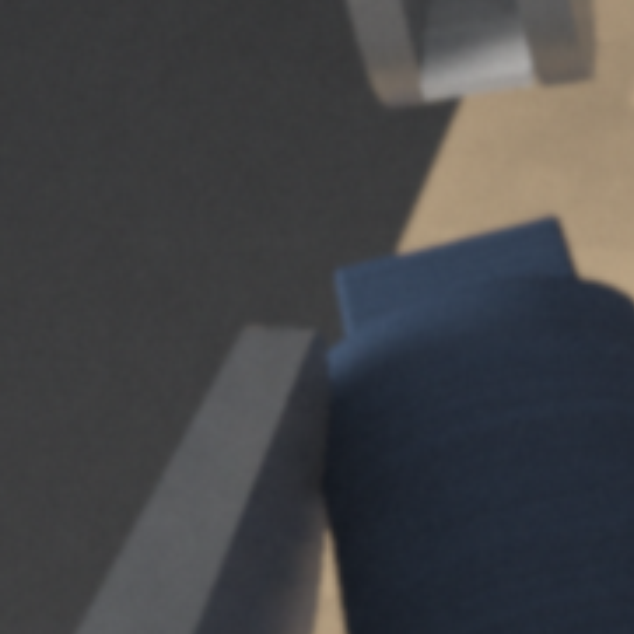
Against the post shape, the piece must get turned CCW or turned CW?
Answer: CCW
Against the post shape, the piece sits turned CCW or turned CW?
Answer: CW
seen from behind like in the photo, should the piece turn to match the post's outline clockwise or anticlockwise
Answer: anticlockwise
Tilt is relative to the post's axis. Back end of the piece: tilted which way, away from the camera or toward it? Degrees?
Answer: Toward the camera, 6°
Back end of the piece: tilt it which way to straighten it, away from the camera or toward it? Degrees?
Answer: Away from the camera, 6°
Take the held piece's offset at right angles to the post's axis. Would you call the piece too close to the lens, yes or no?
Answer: Yes
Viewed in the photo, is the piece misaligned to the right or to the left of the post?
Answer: Left
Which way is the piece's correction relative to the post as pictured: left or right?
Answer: Right
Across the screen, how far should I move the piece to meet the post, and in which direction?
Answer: 1 mm to the right
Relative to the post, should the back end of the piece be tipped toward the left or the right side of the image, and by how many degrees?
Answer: Toward the left side, 12 degrees
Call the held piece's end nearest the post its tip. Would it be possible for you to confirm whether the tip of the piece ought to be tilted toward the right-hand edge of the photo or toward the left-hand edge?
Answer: It ought to be tilted toward the right-hand edge.
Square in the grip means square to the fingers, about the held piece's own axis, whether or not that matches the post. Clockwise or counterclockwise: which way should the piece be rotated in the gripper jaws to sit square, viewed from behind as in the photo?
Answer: Clockwise
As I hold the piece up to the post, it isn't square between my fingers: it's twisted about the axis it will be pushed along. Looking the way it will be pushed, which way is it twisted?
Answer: Counterclockwise
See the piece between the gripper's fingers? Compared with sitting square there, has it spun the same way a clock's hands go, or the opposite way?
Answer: It has spun the opposite way to a clock's hands, by 11°.
